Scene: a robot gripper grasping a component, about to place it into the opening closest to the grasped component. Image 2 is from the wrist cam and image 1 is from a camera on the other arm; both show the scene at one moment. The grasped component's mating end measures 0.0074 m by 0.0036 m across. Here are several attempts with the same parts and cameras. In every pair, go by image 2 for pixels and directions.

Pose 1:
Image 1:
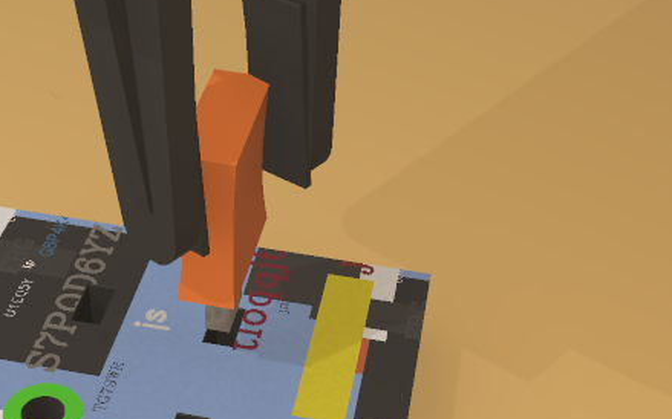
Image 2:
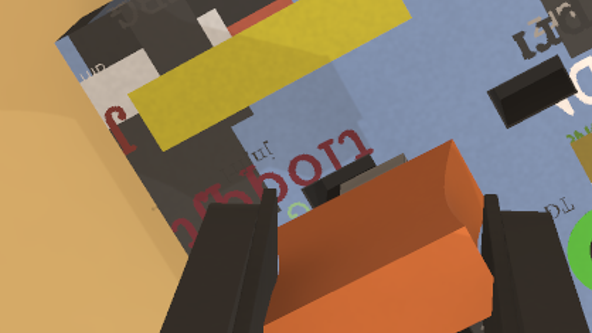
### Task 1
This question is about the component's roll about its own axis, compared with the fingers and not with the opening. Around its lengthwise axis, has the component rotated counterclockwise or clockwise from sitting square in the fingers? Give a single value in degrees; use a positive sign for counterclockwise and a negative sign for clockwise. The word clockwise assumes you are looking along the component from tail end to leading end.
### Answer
30
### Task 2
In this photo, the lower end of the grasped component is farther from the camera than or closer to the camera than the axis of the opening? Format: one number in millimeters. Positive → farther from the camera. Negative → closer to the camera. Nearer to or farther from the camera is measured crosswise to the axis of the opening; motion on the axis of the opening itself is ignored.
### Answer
-3.6
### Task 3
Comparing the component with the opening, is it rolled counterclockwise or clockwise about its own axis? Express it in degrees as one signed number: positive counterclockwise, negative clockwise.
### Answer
-1
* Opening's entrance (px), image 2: [345, 189]

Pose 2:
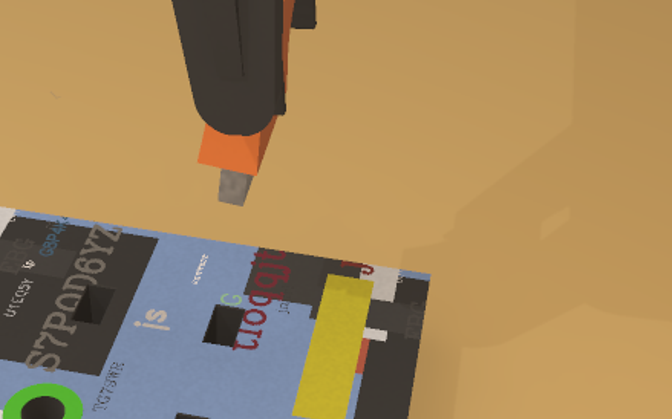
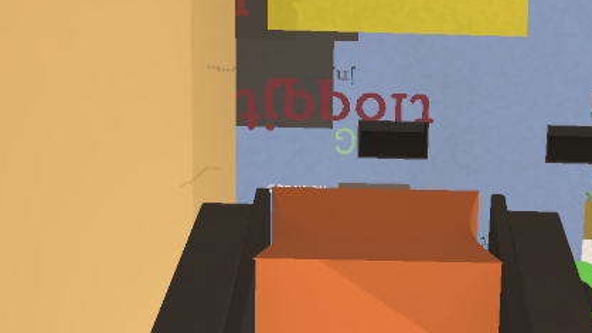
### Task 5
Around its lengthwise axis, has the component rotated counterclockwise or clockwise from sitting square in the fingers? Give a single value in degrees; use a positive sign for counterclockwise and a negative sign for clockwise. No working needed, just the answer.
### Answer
0
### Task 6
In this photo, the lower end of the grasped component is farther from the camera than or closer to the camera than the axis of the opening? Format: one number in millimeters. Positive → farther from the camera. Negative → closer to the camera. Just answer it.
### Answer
-1.1
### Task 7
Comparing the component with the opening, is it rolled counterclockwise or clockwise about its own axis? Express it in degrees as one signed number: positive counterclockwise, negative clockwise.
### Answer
0
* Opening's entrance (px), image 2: [393, 139]

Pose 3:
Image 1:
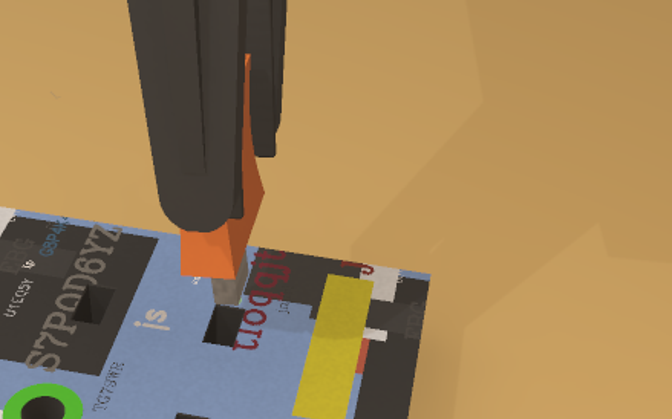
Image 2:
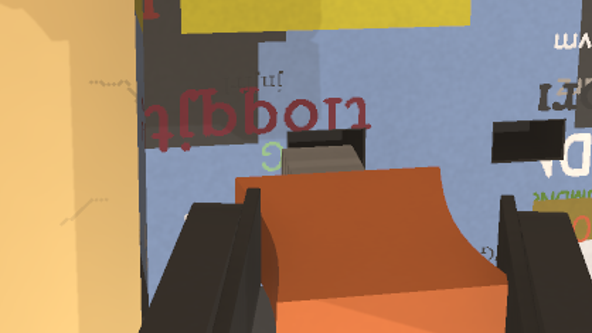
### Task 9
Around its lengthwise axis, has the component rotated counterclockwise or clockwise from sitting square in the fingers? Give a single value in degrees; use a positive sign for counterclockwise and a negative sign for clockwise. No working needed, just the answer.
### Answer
-2
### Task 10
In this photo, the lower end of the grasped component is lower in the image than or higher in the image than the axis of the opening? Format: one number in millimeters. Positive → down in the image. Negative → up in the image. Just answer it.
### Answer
-0.7
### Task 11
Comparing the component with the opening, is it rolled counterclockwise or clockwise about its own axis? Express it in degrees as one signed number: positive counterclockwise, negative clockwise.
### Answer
0
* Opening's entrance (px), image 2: [326, 151]
